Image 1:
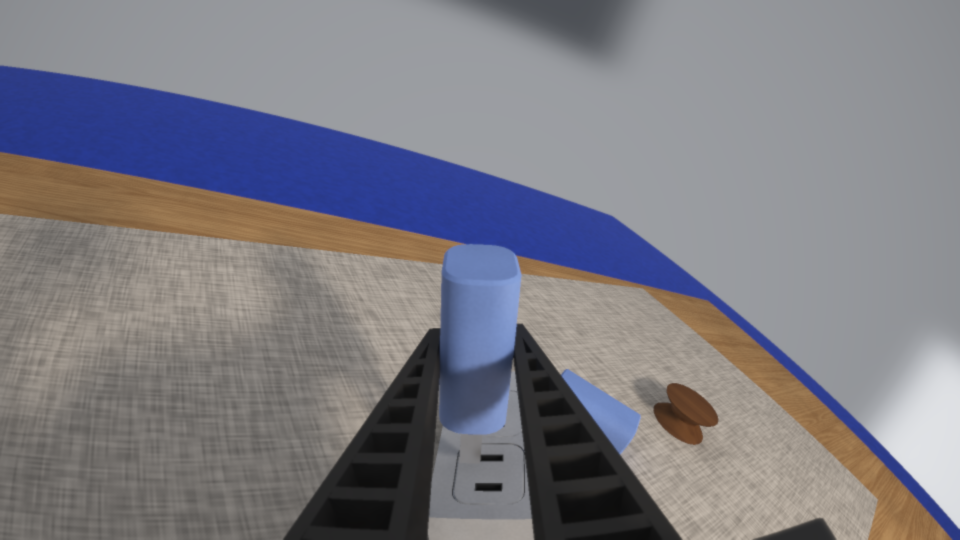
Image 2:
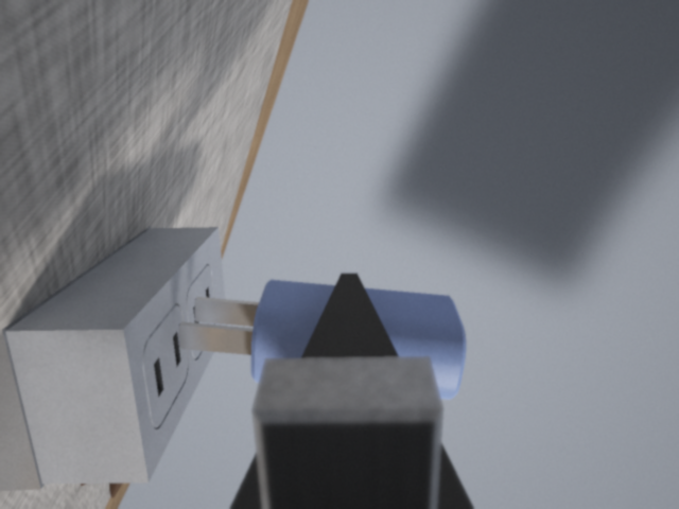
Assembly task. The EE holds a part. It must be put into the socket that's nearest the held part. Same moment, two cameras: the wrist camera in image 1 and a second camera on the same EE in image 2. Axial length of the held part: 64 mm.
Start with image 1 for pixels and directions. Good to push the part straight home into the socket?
No. Tilt the part's rear end 6° left, pivoting on its tip. Turn it 4° clockwise, as seen from its rear end. Shift the part 5.6 mm right and 8.6 mm closer to the camera. Then slide it straight in.
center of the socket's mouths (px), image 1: (489, 472)
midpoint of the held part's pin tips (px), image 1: (469, 448)
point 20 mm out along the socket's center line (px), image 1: (486, 424)
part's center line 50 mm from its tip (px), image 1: (478, 310)
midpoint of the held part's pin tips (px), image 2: (187, 321)
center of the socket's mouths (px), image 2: (168, 362)
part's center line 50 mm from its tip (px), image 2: (394, 340)
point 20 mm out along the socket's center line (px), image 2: (255, 361)
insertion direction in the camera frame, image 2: [-1.00, 0.02, 0.02]
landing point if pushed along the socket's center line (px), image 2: (175, 321)
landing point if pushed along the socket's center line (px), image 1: (470, 454)
